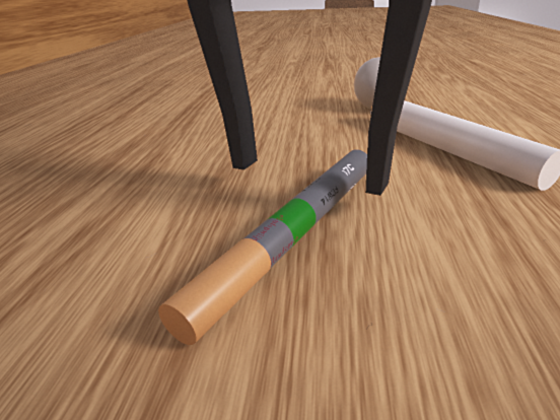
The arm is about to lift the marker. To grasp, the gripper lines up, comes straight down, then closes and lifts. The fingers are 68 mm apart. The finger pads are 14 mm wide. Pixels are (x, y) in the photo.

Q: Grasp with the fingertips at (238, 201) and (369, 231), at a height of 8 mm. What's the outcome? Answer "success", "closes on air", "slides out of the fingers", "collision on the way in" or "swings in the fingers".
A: success
